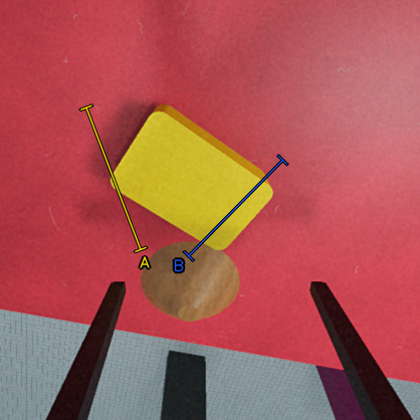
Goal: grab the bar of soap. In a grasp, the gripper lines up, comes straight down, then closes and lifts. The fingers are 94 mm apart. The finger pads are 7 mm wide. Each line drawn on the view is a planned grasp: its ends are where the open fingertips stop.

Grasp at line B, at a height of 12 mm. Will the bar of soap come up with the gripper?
Yes.
